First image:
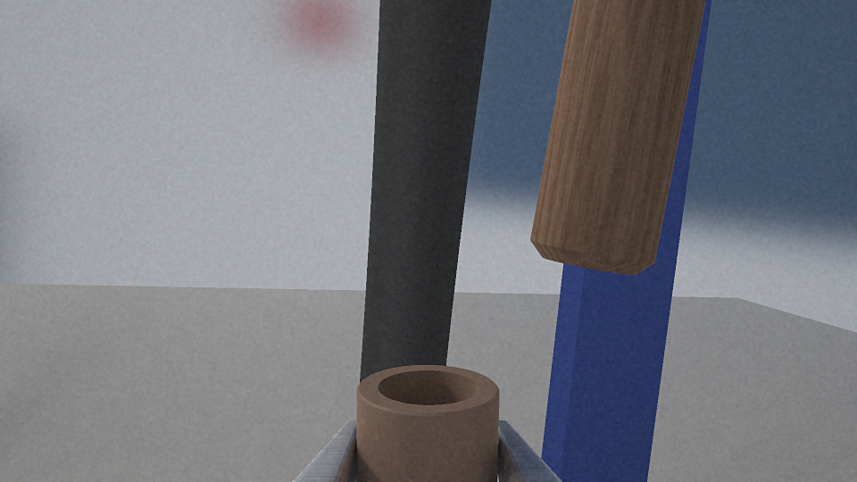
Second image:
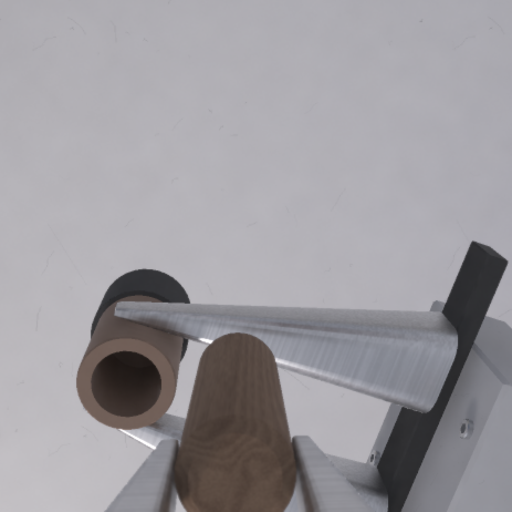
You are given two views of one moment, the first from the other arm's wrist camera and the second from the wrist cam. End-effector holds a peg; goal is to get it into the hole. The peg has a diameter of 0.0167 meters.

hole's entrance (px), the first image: [428, 386]
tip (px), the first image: [588, 265]
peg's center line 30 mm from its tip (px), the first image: [630, 43]
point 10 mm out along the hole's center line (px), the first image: [428, 329]
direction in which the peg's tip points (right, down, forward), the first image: [-0.17, 0.98, 0.07]
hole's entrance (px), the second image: [126, 384]
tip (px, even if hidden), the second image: [237, 370]
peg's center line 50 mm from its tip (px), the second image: [236, 440]
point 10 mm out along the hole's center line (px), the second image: [121, 401]
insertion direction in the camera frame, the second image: [-0.04, -0.21, 0.98]
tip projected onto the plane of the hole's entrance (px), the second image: [236, 330]
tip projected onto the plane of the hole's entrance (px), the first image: [581, 438]
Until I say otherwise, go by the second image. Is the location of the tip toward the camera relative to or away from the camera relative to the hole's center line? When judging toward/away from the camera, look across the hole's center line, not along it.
toward
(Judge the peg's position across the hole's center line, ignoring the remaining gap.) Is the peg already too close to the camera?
Yes
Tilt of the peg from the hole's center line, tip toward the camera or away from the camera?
away
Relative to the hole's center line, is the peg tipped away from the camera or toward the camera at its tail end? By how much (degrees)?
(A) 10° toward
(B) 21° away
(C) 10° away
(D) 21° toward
A
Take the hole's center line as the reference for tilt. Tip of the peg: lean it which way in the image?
Left
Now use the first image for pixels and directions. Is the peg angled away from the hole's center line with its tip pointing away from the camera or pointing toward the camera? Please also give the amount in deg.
toward, 5°
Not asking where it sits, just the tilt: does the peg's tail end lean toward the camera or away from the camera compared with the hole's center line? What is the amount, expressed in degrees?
away, 5°
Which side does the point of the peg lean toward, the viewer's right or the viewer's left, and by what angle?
The viewer's left, 9°
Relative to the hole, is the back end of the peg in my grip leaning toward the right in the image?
Yes
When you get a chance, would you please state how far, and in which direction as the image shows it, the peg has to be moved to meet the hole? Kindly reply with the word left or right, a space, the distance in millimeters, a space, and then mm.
left 23.6 mm
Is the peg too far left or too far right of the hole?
right
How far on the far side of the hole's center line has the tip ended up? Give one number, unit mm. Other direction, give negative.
-18.2
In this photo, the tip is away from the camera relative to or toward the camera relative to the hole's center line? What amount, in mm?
toward, 18.2 mm
